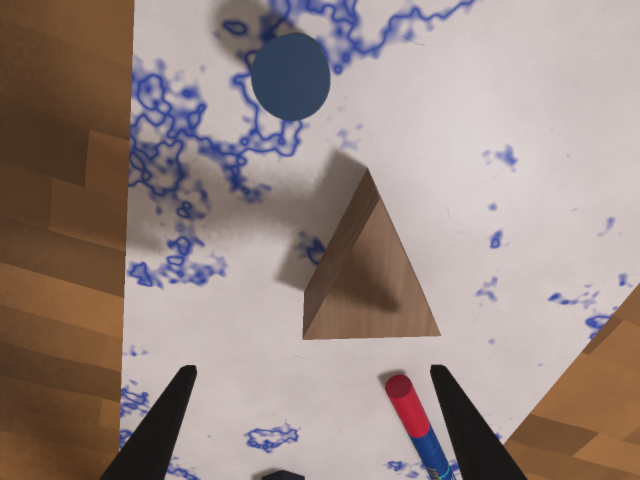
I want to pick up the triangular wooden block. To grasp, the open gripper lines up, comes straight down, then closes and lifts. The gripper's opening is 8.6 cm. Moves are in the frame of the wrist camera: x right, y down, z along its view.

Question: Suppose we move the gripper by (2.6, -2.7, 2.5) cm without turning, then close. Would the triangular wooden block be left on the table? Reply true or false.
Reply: false
